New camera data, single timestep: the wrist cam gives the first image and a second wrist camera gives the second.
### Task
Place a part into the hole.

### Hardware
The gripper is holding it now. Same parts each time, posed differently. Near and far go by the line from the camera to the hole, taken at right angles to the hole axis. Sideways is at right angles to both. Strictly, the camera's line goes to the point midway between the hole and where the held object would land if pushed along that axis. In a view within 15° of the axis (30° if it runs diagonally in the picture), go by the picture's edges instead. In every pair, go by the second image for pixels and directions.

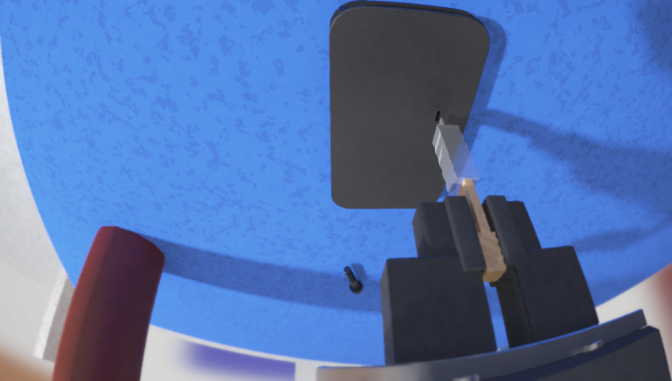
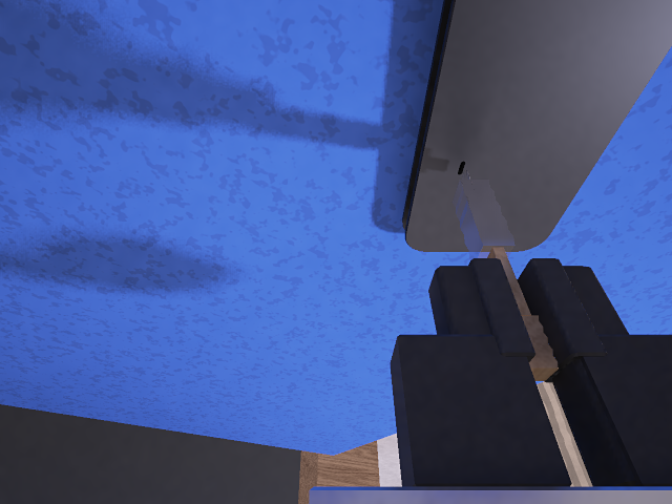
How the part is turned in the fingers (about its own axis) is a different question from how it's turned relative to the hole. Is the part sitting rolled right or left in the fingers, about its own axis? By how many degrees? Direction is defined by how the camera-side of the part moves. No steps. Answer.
0°
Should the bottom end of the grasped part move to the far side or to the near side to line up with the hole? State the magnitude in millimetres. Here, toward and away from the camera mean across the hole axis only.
0.0 mm
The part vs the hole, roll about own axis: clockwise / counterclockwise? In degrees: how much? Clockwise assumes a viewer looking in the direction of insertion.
0°
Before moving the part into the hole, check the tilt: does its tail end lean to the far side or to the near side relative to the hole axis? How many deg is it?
0°
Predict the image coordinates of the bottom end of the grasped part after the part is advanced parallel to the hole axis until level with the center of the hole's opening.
(461, 168)

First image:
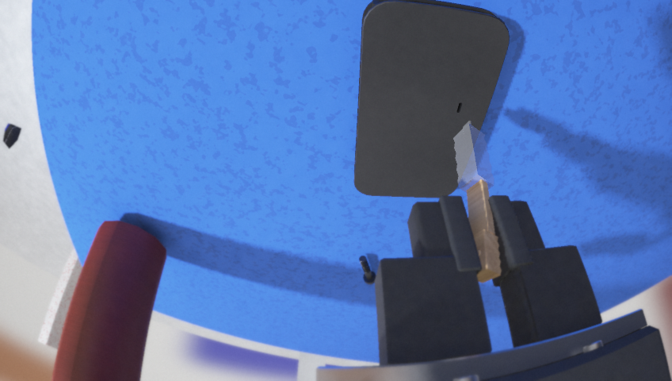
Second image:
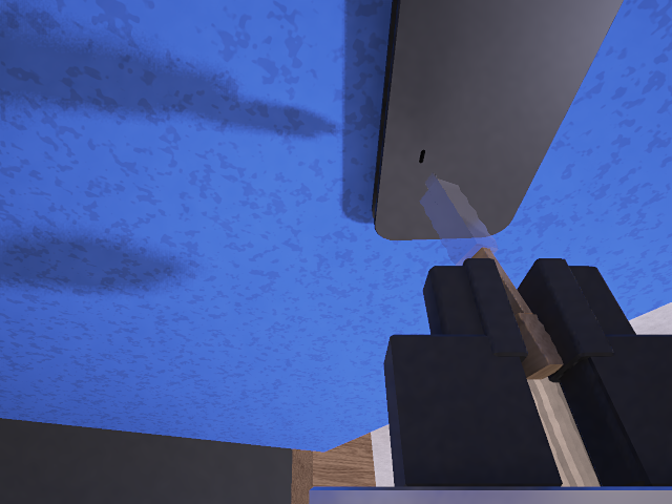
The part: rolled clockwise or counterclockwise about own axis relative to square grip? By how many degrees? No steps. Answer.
26° clockwise
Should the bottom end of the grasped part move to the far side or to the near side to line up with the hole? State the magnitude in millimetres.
0.0 mm
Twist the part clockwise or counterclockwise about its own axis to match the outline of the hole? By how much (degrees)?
26° counterclockwise
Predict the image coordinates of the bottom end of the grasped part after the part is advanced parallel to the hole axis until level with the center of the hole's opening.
(422, 156)

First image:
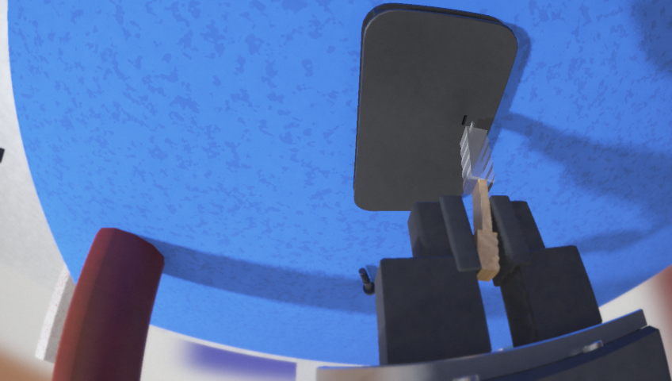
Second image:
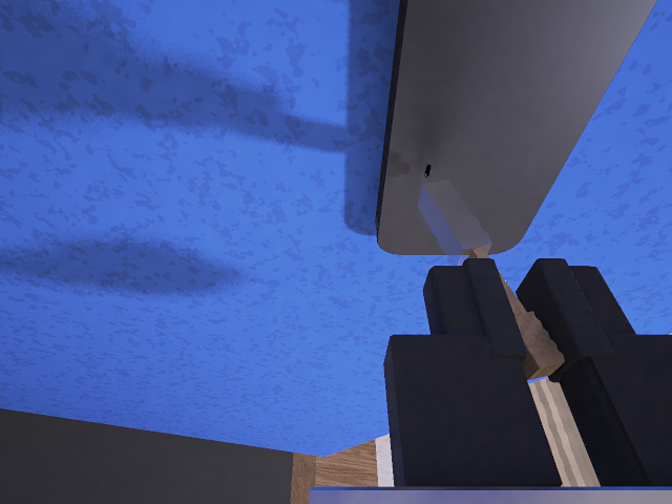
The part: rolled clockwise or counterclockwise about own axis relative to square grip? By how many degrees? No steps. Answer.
0°
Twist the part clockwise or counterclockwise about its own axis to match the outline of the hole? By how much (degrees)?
0°
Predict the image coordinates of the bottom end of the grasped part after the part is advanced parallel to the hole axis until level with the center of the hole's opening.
(421, 171)

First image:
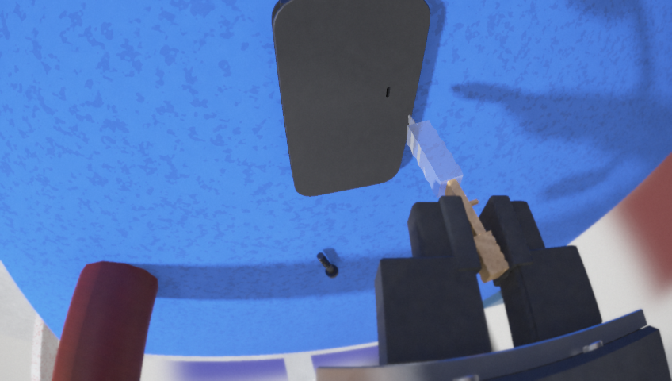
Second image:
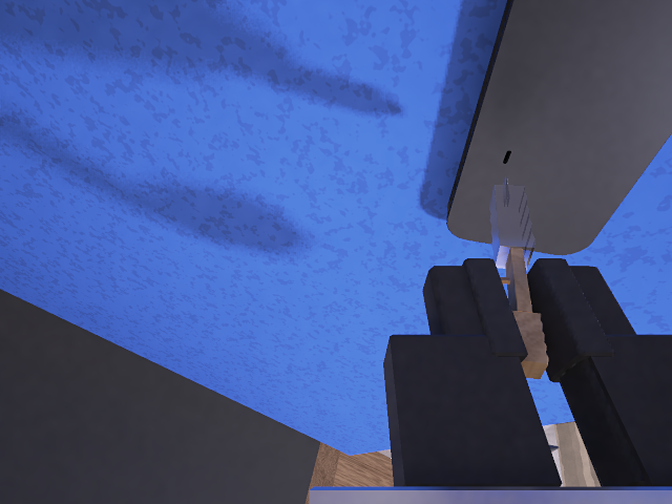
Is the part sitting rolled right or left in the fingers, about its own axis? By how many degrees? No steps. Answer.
8° left
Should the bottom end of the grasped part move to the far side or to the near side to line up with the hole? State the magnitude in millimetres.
1.7 mm to the far side
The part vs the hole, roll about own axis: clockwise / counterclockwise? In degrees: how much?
9° counterclockwise
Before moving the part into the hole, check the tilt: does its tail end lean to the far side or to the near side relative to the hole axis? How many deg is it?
0°
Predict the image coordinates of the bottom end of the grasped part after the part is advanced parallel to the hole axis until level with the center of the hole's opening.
(501, 154)
